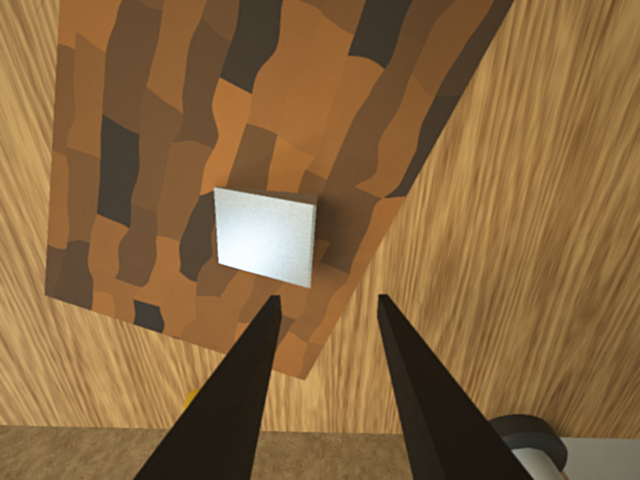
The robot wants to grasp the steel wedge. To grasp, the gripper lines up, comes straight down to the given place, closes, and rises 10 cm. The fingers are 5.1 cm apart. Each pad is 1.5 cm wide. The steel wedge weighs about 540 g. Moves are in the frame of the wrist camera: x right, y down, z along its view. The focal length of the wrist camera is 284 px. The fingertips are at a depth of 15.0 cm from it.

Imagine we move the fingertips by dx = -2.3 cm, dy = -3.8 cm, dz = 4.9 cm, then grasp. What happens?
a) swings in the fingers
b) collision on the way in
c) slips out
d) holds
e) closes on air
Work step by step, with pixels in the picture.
Open fingertips: [258, 235] and [330, 234]
Their height above the table: 1.2 cm
Way in: a finger hits the steel wedge at [258, 244].
Answer: b

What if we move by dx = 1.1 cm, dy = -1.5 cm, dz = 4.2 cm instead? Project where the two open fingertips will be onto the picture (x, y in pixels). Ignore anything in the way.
[306, 268] and [381, 267]

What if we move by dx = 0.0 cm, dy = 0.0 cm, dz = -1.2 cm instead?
[278, 310] and [382, 310]

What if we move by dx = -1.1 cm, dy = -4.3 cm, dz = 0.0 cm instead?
[260, 225] and [356, 223]

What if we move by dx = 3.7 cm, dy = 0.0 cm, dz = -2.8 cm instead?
[358, 320] and [477, 319]

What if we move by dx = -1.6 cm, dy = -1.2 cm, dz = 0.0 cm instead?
[251, 283] and [347, 282]

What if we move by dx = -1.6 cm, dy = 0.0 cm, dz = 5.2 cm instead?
[268, 288] and [339, 288]

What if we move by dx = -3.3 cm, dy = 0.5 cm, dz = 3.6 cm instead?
[239, 301] and [316, 300]
